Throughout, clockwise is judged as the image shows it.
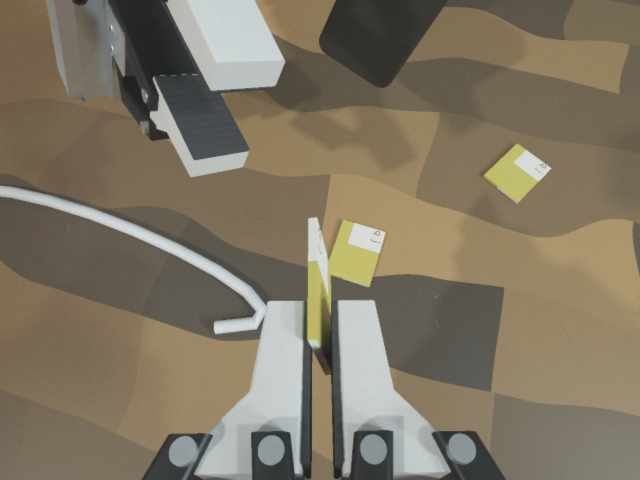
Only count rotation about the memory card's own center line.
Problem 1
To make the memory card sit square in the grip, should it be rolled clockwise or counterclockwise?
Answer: Clockwise
